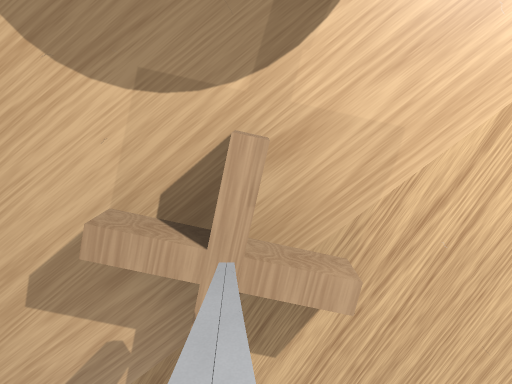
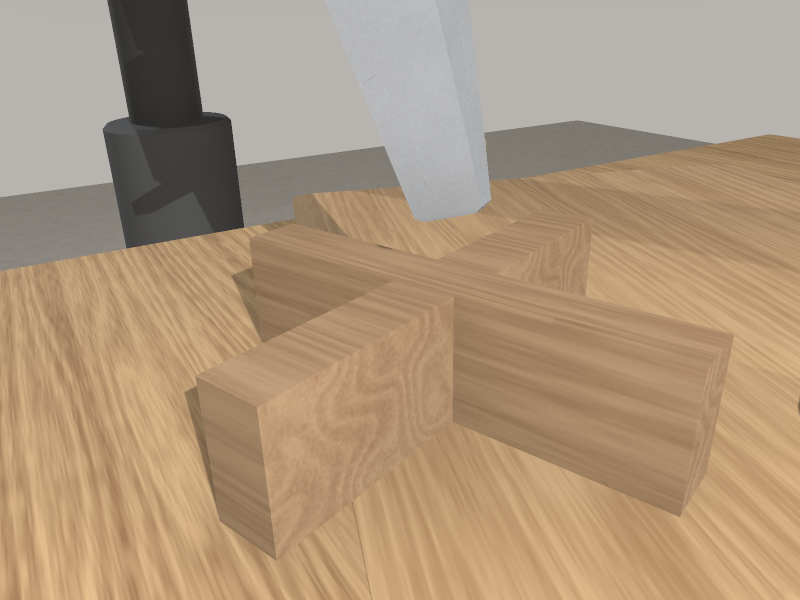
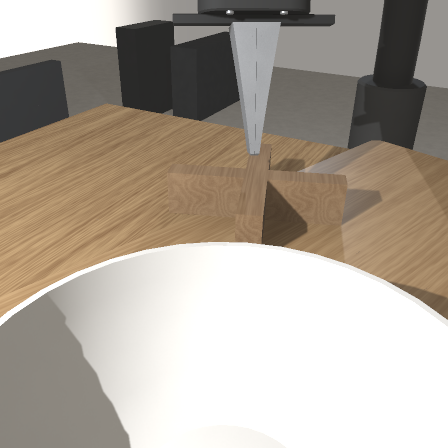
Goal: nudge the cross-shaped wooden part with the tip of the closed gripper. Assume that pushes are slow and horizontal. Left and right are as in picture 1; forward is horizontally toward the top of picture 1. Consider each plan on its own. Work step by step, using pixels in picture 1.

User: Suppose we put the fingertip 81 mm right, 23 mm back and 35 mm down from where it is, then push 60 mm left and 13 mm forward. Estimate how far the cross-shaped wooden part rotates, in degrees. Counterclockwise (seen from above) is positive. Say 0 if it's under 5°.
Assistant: Center of mass: (224, 258)
Path: (393, 294) to (274, 270)
Looking along the push, its line passes 1 mm left of the center of mass.
That leaves almost no lever to turn it.
Answer: 0

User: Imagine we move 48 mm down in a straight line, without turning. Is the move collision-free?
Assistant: Path of the gripper's tip: (227, 276) to (233, 242)
Height above the table: 49 mm to 1 mm
After 16 mm, a finger hits the cross-shaped wooden part at (235, 275).
Answer: No

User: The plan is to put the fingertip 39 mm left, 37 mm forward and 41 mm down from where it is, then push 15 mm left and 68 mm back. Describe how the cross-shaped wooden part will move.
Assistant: Center of mass: (224, 258)
Path: (152, 174) to (129, 304)
Looking along the push, its line passes 43 mm right of the center of mass.
Pushing on the right turns it counterclockwise.
Answer: It slides, and turns counterclockwise by about 45° (seen from above).

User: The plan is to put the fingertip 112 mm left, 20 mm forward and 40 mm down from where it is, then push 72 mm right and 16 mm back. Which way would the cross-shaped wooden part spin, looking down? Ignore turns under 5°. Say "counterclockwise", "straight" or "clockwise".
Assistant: Center of mass: (224, 258)
Path: (7, 208) to (153, 239)
The line of the push goes through the center of mass.
That leaves almost no lever to turn it.
Answer: straight

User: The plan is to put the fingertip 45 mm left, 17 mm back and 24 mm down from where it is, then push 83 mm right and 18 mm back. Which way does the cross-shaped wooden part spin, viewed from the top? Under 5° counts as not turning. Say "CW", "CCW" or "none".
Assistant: Center of mass: (224, 258)
Path: (136, 292) to (309, 328)
Looking along the push, its line passes 22 mm right of the center of mass.
Pushing on the right turns it counterclockwise.
Answer: CCW
